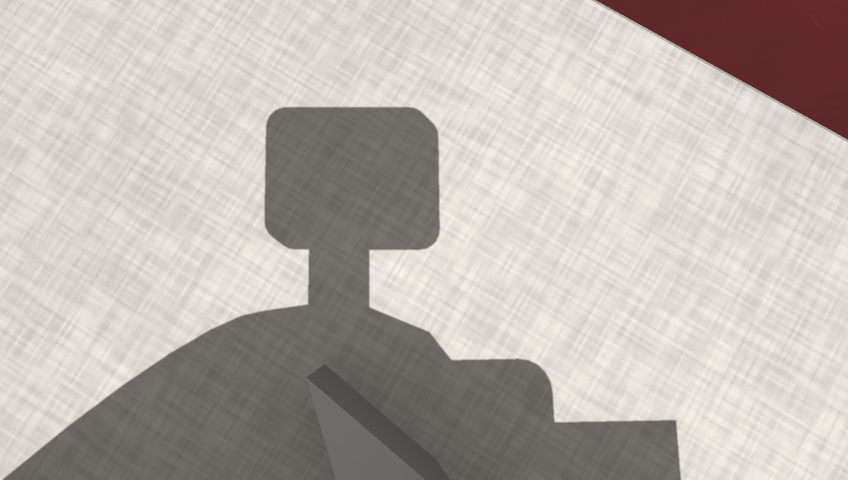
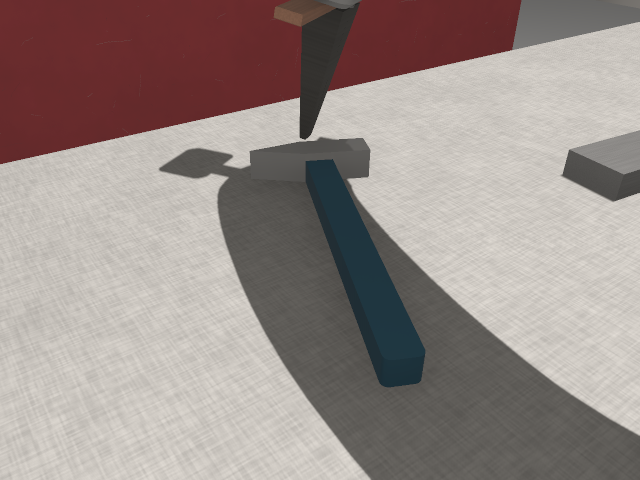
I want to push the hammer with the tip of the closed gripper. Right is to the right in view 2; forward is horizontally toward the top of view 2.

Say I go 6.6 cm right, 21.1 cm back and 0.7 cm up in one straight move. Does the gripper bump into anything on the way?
No.
